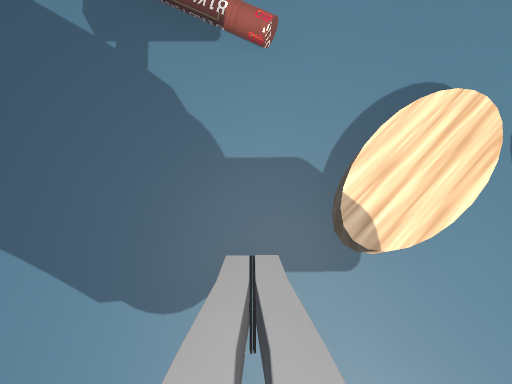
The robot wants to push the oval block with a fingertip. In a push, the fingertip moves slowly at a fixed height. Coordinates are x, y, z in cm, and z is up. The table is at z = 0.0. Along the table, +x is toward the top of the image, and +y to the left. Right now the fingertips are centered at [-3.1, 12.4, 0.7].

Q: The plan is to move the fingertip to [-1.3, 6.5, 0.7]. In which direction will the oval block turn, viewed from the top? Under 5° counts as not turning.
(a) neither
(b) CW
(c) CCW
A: c

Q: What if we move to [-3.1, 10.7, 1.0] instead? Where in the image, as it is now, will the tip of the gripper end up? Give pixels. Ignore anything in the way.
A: [296, 274]

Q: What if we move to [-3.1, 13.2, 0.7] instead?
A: [232, 274]

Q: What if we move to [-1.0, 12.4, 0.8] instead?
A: [252, 220]
